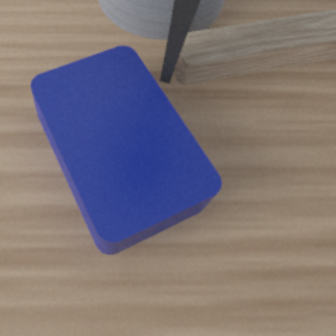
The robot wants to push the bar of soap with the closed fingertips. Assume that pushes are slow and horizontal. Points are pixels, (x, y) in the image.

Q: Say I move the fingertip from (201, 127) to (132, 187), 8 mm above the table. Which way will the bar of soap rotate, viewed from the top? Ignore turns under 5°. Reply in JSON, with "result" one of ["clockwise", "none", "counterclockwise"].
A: {"result": "clockwise"}
